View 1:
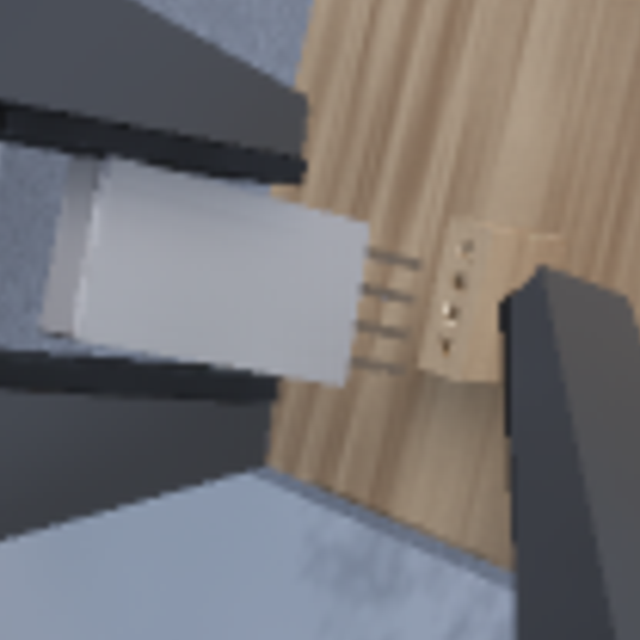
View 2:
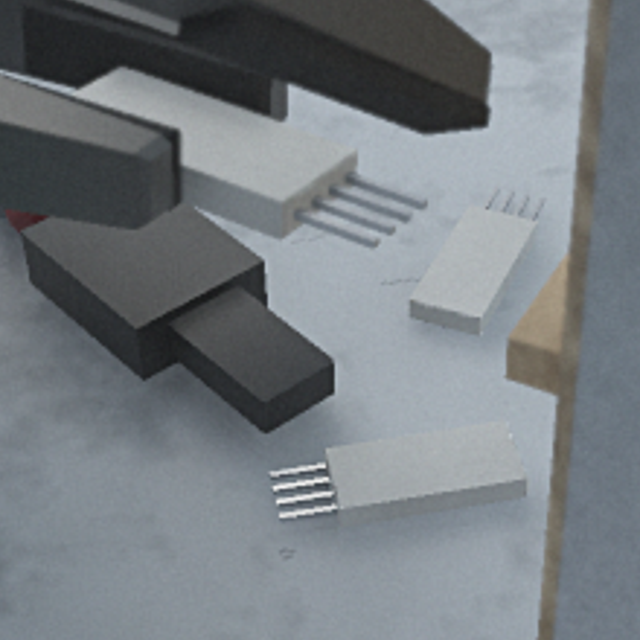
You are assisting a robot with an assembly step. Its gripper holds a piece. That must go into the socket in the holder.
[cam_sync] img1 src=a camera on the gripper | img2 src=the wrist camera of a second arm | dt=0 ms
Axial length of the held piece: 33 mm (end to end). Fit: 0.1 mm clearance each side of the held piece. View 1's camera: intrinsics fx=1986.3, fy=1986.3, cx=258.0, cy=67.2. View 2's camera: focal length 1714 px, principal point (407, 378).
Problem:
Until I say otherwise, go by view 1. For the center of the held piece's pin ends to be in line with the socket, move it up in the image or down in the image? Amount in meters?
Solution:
Up, 0.002 m
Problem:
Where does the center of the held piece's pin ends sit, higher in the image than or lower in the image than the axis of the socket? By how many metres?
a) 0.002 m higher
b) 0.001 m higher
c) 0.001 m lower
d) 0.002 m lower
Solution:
d
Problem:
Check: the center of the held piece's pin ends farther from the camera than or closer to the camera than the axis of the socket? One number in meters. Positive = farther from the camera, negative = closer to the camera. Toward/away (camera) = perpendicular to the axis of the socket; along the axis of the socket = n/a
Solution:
-0.005
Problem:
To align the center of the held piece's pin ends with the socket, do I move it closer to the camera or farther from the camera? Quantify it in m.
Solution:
Farther, 0.005 m
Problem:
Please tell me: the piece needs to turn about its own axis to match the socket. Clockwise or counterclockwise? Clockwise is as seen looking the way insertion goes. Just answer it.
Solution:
Clockwise
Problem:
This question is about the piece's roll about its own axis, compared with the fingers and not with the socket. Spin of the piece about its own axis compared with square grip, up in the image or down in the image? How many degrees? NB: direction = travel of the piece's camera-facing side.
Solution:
0°
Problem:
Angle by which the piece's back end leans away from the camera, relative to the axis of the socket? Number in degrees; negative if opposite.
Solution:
-1
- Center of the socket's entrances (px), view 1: (454, 298)
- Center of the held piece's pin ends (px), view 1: (408, 317)
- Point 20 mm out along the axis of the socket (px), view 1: (277, 276)
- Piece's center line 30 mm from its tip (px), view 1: (102, 251)
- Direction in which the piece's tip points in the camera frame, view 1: [0.68, 0.22, 0.70]
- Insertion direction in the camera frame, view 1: [0.69, 0.16, 0.70]
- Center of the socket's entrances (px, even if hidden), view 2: (537, 314)
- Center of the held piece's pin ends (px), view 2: (401, 223)
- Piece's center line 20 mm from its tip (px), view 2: (197, 149)
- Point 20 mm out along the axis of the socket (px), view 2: (319, 244)
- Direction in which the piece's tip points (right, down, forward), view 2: [0.86, 0.35, -0.37]
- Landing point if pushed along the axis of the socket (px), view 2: (536, 265)
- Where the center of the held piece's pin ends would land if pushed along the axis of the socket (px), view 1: (508, 328)
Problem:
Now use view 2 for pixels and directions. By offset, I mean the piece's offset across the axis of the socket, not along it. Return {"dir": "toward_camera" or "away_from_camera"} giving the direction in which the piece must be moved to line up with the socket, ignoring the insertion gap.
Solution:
{"dir": "away_from_camera"}
